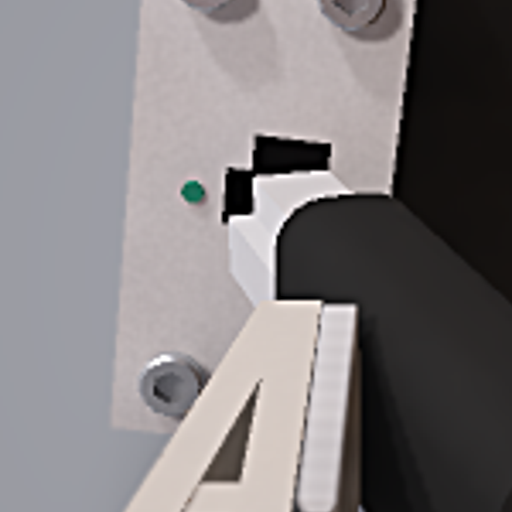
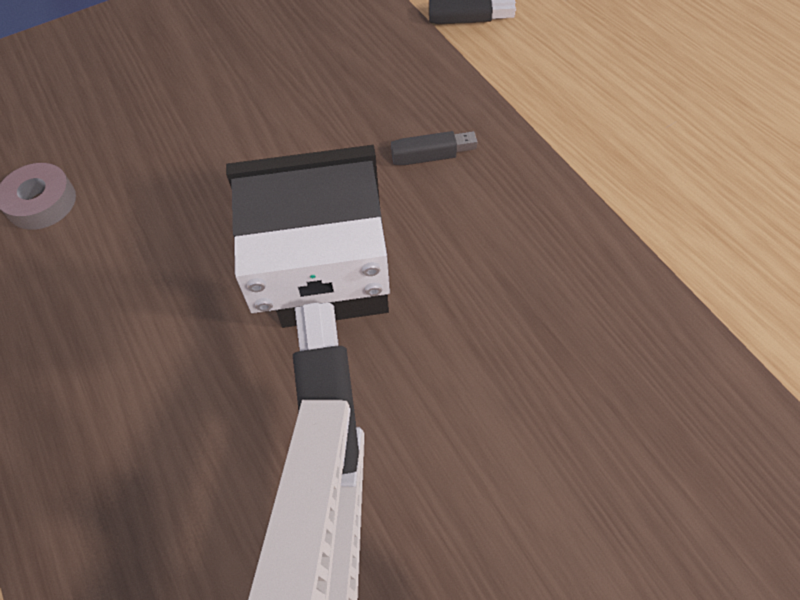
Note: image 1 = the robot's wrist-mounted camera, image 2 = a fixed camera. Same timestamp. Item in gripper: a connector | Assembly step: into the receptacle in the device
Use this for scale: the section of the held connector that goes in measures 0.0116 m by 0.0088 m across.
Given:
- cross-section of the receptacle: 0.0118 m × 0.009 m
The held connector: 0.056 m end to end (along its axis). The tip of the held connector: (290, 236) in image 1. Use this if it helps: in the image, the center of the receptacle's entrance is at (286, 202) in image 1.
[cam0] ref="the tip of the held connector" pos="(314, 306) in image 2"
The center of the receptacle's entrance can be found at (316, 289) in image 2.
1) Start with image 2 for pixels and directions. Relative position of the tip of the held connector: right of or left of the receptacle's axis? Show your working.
Tip at (314, 306), receptacle at (316, 289)
Gap along the axis ≈ 5.9 mm
Pushed straight in, it lands at (313, 291)
Its miss has a component of 3.2 px left
Scale that way ≈ 2.95 px/mm
Offset = 3.2 / 2.95 = 1.1 mm
Final answer: left
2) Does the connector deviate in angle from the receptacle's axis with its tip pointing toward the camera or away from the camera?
toward
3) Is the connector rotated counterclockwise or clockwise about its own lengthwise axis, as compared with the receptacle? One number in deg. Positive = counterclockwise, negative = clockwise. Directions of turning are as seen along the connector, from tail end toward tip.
7
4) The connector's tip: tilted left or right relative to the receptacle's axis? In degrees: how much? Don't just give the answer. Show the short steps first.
Tip at (314, 306)
30 mm back along its center line: (324, 394)
If it were straight, that would be at (322, 386)
The difference has a component of 1.8 px right
At about 3.12 px/mm, that's 1.8 / 3.12 = 0.6 mm
Its tail end leans asin(0.6 / 30) = 1° that way, so its tip points left
Final answer: 1° left
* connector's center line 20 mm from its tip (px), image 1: (364, 324)
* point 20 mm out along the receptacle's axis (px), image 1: (267, 274)
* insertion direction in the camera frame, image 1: [-0.02, -0.32, 0.95]
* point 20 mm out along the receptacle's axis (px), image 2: (321, 340)
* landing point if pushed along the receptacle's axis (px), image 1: (295, 216)
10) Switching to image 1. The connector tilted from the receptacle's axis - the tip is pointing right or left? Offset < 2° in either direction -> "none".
left
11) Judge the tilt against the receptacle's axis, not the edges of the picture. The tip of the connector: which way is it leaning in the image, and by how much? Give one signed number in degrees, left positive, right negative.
20°
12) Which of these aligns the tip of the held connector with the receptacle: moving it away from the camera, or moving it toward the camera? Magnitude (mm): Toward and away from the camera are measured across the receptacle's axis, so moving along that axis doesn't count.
1.0 mm toward
